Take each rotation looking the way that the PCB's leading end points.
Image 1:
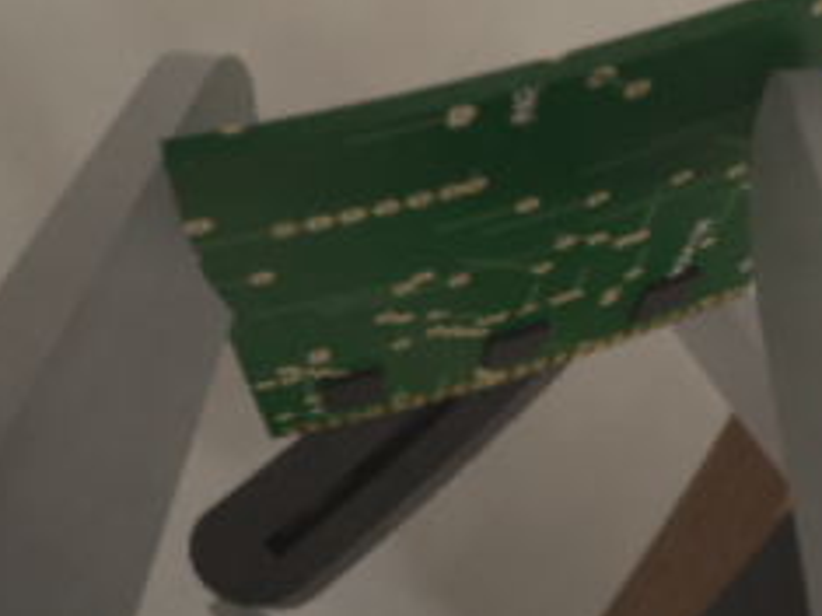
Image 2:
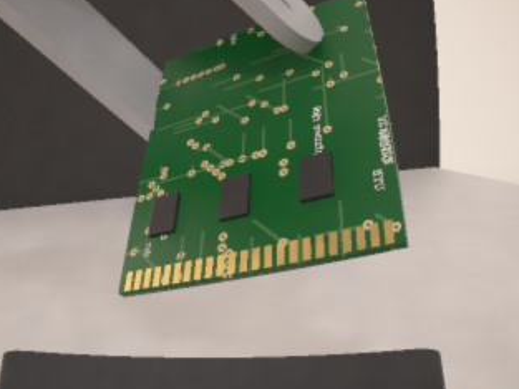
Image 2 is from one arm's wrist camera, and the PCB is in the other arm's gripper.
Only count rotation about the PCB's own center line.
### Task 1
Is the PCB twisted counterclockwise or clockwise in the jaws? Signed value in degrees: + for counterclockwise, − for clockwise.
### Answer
+23
